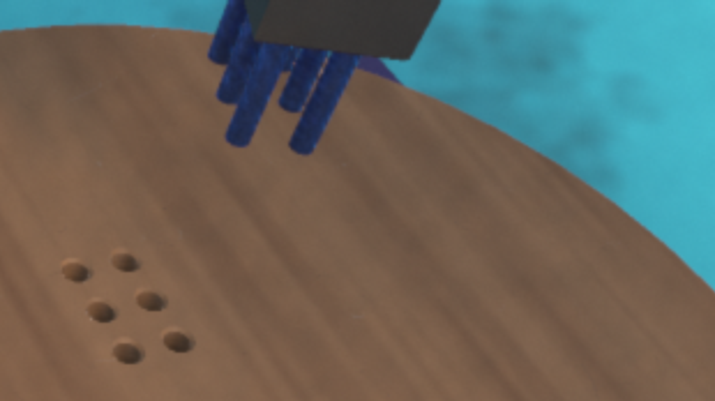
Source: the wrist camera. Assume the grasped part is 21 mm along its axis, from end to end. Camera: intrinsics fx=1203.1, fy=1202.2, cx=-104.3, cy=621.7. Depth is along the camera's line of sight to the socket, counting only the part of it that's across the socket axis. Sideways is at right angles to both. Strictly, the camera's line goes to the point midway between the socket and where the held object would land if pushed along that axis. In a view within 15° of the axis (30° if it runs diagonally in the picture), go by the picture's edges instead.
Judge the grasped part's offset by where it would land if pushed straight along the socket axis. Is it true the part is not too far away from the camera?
No
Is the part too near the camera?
No
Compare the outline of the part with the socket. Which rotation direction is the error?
Clockwise
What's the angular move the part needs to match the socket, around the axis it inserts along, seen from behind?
22.1 degrees counterclockwise
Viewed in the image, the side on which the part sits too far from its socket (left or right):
Right
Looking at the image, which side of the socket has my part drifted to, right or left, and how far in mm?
Right, 3.9 mm
